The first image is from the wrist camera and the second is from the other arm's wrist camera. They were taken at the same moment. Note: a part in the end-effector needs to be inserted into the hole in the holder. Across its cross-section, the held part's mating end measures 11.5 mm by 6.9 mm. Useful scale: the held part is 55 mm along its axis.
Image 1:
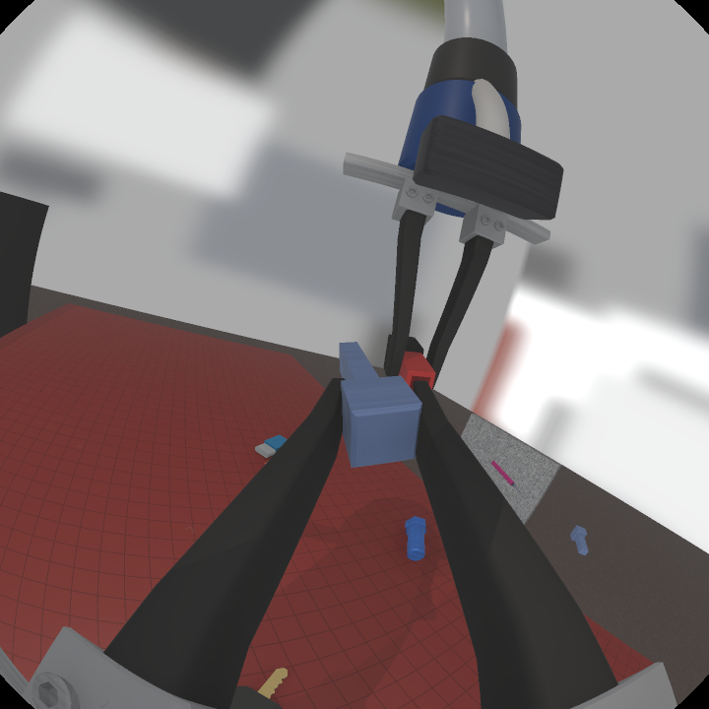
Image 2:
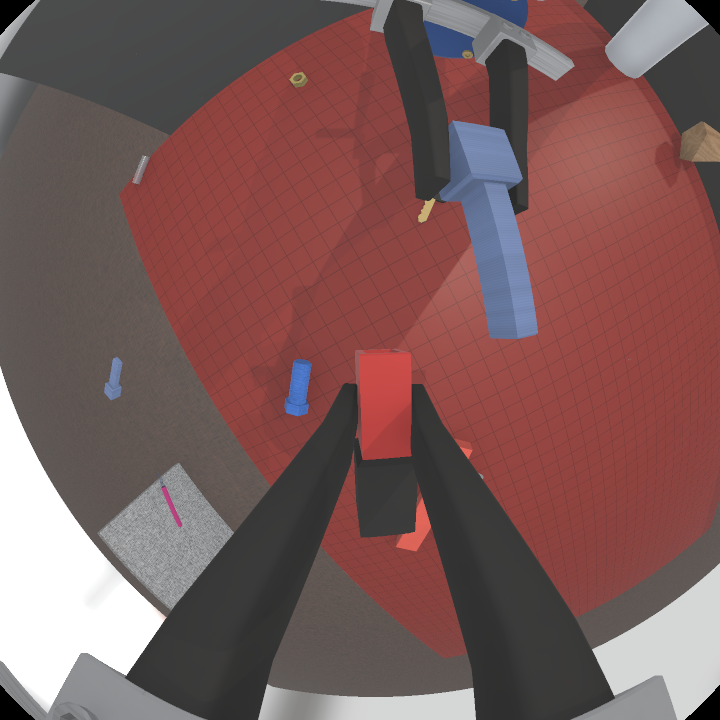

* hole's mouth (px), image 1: (418,390)
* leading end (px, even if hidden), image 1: (348,356)
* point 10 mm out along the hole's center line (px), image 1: (423,401)
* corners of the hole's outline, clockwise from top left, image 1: (411,375), (430,377), (424,404), (406,403)
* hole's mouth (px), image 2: (380,351)
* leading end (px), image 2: (513,336)
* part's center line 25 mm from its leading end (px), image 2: (494,238)
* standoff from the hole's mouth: 3.3 mm
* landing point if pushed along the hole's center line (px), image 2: (513,350)
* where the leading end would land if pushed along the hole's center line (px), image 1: (347,353)
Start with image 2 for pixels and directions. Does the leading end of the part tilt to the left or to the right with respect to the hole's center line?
right
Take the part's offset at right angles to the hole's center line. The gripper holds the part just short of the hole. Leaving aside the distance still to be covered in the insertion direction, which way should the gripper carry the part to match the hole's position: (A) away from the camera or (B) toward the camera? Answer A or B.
A
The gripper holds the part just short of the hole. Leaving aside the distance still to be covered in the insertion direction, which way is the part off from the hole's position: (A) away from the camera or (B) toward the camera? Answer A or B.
B
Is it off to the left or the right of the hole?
right
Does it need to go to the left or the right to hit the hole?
left
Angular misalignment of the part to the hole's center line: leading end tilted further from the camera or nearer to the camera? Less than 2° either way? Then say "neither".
further
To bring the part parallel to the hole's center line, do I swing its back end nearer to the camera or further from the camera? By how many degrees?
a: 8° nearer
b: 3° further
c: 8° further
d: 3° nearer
b
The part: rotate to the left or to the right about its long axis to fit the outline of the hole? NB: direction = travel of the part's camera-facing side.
left
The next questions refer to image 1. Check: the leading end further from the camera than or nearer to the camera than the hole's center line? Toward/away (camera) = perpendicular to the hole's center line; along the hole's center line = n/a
nearer
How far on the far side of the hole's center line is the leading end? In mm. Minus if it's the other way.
-25.8
